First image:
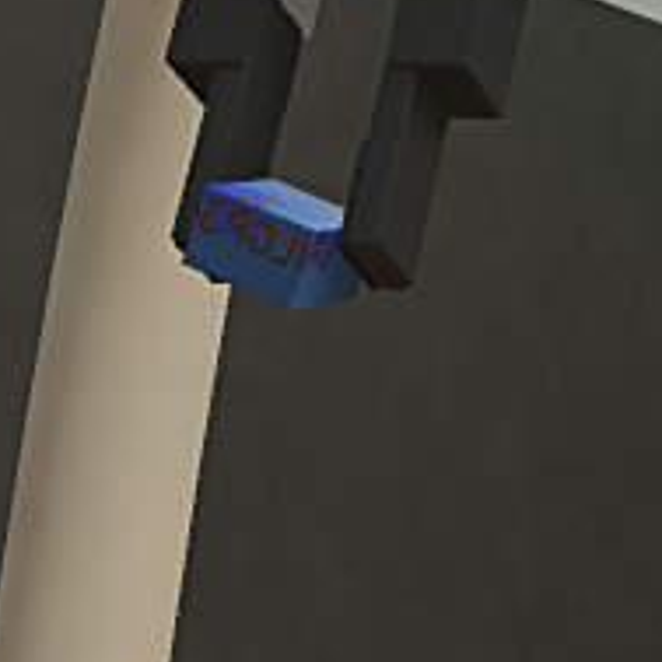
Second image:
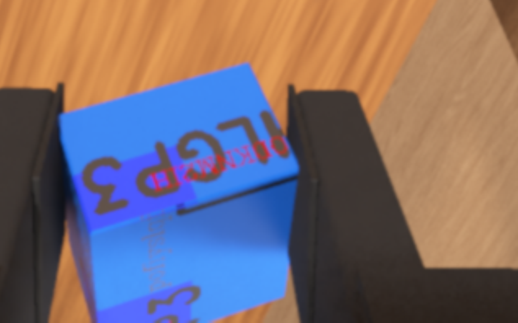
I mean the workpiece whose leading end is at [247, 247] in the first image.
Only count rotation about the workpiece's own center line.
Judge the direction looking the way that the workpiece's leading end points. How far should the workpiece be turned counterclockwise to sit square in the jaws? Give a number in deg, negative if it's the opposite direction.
-19.3
